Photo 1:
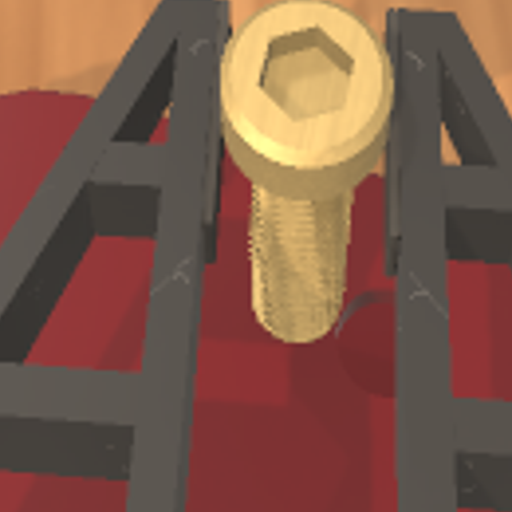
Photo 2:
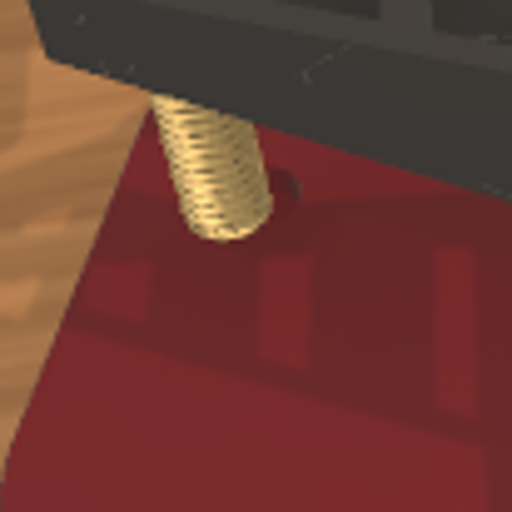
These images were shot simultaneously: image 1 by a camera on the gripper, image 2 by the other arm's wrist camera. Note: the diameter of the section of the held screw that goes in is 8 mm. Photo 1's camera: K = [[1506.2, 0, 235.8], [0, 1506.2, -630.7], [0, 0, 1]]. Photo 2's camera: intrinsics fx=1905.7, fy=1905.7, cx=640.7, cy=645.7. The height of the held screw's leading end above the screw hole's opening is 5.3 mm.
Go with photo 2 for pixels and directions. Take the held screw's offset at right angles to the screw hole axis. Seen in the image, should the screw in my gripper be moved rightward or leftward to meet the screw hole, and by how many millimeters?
Rightward, 3 mm

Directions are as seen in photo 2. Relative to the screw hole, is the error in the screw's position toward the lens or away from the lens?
Toward the lens

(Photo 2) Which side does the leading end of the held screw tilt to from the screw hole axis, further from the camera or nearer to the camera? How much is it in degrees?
0°
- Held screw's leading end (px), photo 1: (297, 294)
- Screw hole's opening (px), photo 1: (384, 341)
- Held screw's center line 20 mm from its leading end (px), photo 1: (301, 188)
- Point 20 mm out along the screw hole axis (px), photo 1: (397, 243)
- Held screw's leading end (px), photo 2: (228, 212)
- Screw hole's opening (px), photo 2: (256, 195)
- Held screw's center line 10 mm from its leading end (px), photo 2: (205, 123)
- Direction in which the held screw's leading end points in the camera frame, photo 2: [0.02, 0.57, 0.82]
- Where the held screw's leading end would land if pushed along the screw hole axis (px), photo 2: (239, 255)
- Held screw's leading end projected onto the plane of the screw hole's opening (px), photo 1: (296, 318)
